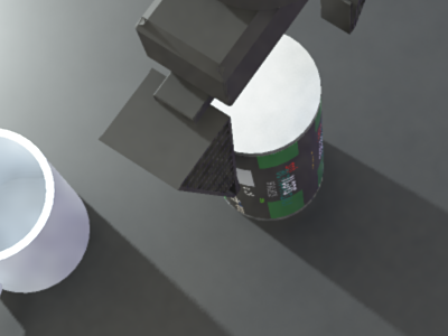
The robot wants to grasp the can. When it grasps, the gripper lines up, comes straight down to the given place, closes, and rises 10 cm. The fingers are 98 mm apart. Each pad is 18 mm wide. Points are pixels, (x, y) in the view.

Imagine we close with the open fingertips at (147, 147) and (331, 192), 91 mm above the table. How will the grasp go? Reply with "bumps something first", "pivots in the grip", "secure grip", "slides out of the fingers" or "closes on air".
slides out of the fingers
